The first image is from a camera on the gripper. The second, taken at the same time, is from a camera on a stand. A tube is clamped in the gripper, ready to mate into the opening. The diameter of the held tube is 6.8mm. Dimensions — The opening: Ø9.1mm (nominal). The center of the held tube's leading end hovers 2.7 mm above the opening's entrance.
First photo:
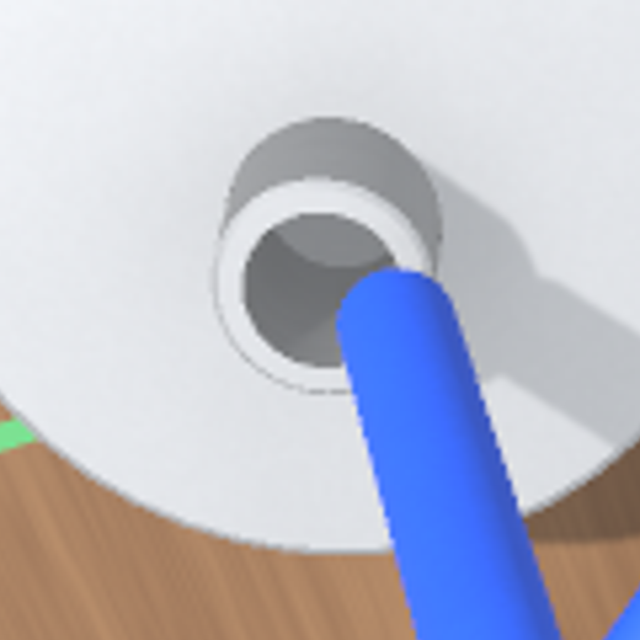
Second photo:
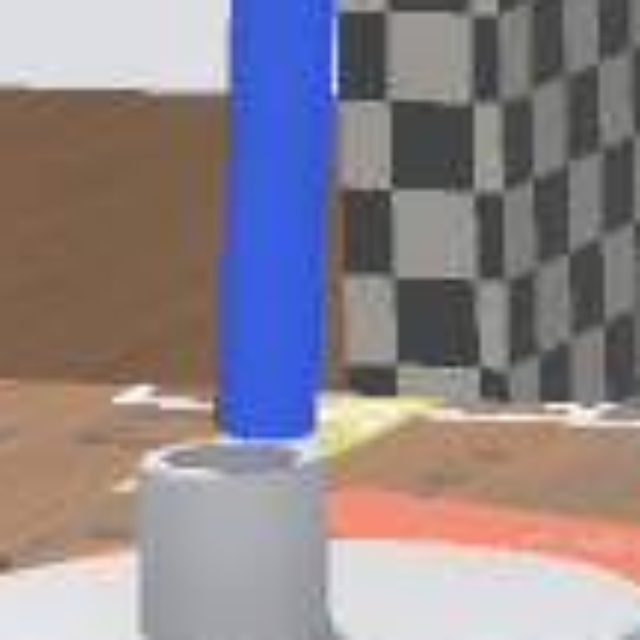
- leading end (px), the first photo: (397, 325)
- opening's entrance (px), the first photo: (323, 291)
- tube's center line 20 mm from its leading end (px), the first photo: (442, 481)
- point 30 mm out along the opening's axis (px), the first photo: (289, 494)
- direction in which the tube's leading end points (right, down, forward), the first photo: [-0.21, -0.58, 0.78]
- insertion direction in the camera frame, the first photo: [-0.06, -0.54, 0.84]
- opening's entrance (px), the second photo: (229, 456)
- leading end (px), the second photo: (265, 424)
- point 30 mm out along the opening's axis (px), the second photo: (214, 7)
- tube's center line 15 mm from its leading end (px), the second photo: (274, 208)
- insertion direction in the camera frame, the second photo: [0.06, 0.97, 0.25]
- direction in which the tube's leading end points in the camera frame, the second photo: [0.00, 0.91, 0.40]
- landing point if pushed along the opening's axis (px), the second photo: (266, 465)
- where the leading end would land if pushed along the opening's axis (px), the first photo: (398, 308)
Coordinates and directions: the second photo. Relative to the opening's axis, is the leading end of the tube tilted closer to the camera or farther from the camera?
farther
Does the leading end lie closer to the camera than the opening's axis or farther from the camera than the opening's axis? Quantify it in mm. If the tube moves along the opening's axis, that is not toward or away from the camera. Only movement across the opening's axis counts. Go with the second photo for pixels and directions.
4 mm closer
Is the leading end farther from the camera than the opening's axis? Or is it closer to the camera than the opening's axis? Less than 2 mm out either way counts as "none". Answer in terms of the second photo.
closer
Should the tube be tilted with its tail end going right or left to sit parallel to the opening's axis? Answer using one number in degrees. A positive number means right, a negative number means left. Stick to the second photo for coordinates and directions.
-4
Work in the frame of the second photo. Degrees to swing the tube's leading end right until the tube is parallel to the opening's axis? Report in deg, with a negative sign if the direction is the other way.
4
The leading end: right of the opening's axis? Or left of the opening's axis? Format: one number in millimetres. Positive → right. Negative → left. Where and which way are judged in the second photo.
2
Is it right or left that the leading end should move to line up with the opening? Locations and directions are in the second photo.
left
